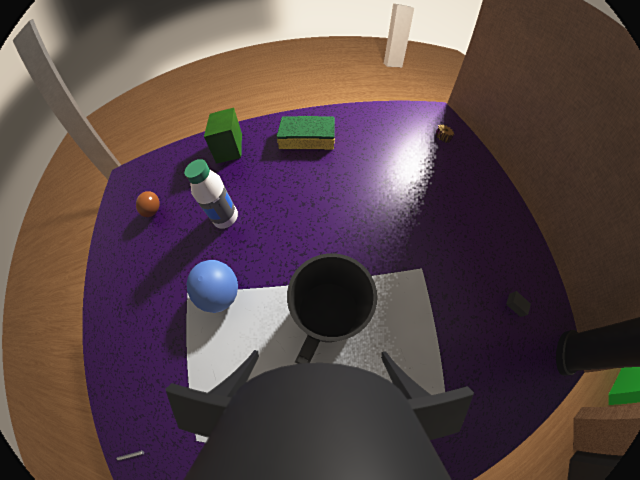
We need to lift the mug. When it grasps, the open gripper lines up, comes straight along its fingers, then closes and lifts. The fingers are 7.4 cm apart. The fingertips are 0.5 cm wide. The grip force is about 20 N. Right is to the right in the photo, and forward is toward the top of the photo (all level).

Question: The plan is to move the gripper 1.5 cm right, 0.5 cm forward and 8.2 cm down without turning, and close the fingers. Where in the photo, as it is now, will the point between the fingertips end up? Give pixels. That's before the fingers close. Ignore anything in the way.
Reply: [335, 346]

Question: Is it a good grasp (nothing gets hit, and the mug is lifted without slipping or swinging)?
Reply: Yes.
